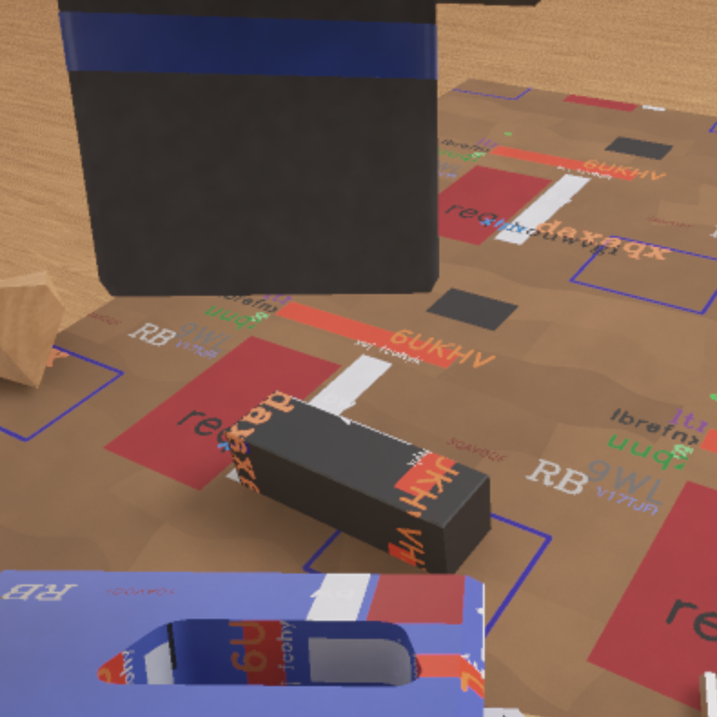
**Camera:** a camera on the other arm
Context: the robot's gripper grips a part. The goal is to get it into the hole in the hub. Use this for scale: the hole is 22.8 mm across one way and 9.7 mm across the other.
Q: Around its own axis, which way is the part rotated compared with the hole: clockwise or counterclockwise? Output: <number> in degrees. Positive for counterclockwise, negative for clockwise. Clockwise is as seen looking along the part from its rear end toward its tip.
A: 9
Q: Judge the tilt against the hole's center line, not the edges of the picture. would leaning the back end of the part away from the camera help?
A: yes
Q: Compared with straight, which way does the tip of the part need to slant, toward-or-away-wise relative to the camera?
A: Toward the camera
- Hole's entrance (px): [270, 650]
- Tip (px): [278, 288]
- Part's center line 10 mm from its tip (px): [265, 119]
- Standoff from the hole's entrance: 2.60 cm
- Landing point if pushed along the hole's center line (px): [302, 647]
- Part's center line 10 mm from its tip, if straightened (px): [267, 119]
